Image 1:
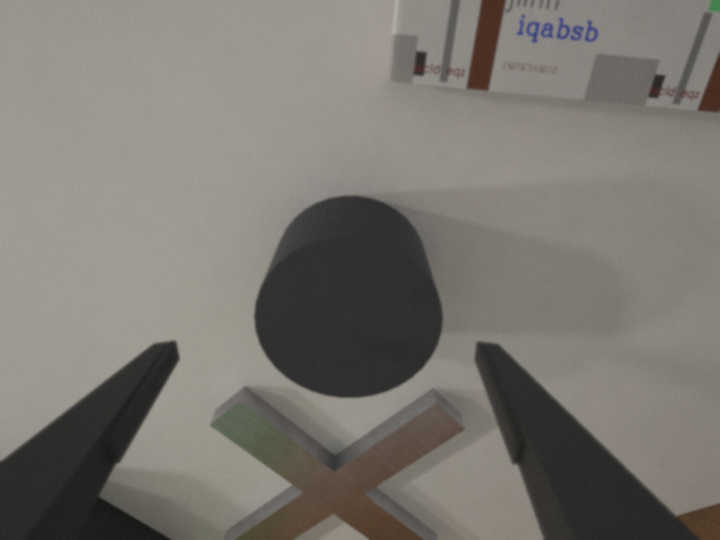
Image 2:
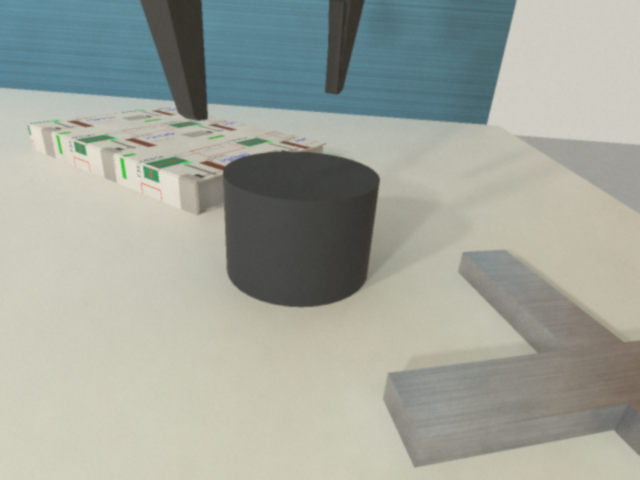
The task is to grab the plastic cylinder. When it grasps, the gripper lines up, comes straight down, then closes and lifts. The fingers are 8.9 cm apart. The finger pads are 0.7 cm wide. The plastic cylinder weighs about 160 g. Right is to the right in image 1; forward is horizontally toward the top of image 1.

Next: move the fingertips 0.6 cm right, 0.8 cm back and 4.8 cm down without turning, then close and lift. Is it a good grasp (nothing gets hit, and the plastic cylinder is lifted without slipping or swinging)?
Yes.

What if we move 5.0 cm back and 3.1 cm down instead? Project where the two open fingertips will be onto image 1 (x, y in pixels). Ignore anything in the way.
(225, 406) and (445, 407)

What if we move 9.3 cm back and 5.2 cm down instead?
(248, 445) and (431, 446)

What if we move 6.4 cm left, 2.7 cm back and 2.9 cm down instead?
(48, 364) and (281, 365)

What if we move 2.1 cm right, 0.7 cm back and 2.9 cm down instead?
(268, 317) and (513, 317)

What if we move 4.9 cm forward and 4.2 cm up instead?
(48, 254) and (557, 255)

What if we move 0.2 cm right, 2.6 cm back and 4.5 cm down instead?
(233, 338) and (450, 338)

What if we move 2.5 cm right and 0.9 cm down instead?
(268, 332) and (548, 333)
